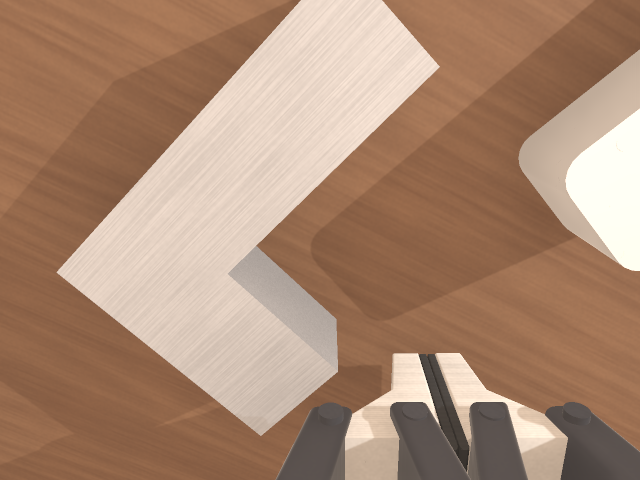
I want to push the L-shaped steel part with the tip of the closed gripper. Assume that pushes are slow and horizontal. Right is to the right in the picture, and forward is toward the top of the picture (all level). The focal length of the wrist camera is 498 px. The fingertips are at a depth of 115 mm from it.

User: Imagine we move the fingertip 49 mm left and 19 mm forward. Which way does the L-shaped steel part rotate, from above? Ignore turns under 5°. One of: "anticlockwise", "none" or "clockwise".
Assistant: clockwise

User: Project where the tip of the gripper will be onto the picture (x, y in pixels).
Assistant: [208, 305]

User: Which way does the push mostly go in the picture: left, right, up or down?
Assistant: left
